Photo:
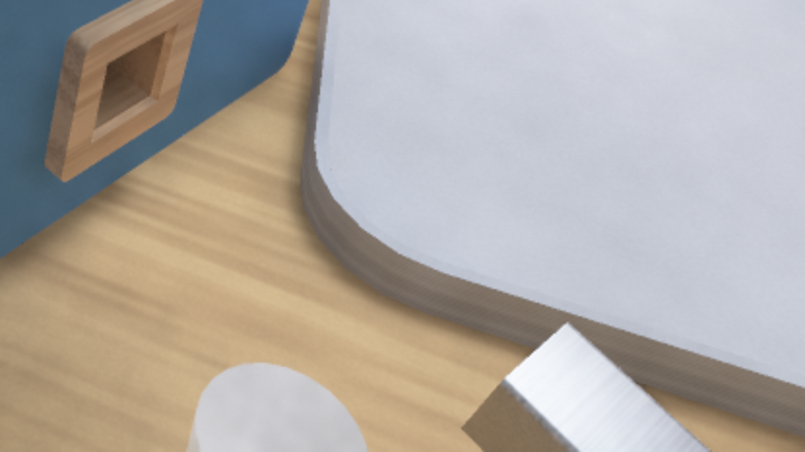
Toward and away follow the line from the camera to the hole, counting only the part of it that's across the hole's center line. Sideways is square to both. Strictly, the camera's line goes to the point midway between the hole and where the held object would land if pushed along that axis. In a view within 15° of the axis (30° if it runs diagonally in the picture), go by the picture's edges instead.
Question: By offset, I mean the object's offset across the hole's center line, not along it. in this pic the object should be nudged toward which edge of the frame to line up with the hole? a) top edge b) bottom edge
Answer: a
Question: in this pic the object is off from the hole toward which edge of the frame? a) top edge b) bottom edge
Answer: b
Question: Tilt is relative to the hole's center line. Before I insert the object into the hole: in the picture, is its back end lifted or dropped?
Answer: Dropped
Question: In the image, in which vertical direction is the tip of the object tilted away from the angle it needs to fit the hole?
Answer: Up
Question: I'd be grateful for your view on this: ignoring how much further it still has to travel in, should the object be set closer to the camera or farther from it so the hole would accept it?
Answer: closer
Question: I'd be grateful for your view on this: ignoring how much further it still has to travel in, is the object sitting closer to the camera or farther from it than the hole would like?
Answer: farther
